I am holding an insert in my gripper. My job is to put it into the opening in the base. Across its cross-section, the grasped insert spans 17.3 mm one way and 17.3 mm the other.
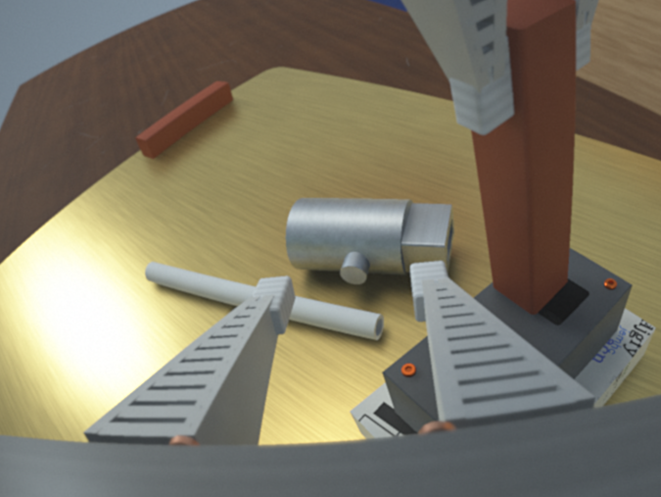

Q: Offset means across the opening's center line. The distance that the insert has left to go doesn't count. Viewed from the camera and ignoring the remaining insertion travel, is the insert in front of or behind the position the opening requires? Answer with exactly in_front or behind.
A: behind

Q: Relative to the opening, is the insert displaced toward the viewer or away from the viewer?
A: Away from the viewer

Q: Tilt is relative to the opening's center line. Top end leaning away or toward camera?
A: toward

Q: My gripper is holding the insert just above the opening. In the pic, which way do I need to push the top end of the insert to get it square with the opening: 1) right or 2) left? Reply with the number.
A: 1

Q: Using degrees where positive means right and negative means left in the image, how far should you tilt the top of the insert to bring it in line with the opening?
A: 4°

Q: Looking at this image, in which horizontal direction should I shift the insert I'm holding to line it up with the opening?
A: To the right.

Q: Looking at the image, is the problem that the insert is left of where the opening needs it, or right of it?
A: It's left of it.

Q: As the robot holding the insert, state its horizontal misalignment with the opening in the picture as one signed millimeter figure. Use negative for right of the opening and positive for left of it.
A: +7.4 mm
